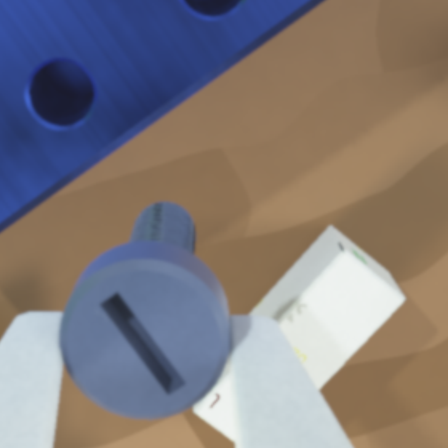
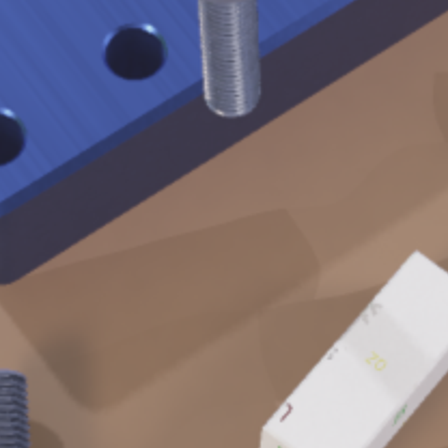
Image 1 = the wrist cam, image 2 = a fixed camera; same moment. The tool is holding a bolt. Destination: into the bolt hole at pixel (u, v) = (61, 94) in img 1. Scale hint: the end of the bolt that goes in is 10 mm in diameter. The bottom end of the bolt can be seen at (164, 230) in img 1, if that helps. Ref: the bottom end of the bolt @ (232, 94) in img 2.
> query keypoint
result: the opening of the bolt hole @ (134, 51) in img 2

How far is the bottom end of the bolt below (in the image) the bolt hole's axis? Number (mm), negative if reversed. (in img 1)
+18.4

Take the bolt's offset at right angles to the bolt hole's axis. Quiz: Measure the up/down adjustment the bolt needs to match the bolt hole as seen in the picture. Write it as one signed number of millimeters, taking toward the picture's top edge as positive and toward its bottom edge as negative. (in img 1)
+18.4 mm

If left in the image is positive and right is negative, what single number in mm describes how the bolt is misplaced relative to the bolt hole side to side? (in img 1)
-17.5 mm

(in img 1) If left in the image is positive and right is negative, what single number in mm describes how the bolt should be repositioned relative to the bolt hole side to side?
+17.5 mm

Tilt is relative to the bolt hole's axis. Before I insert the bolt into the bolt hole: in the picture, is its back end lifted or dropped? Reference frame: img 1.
Lifted

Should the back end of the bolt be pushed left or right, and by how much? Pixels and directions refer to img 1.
Right, 3°

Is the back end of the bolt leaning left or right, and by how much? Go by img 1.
Left, 3°
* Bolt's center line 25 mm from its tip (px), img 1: (156, 275)
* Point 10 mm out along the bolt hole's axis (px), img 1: (55, 105)
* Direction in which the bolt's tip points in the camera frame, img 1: [0.07, -0.30, 0.95]
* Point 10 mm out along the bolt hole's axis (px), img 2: (134, 24)
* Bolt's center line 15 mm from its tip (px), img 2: (230, 47)
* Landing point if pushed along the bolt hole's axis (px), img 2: (228, 142)
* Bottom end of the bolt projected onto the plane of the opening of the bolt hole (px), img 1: (163, 200)

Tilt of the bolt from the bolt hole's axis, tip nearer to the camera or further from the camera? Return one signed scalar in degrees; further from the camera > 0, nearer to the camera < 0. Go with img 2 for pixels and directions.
-3

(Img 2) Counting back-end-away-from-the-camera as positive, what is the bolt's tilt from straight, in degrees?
3 degrees

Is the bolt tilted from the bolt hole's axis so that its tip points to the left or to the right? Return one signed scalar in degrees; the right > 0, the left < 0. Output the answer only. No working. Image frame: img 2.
+3

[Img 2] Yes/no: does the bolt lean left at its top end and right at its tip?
yes
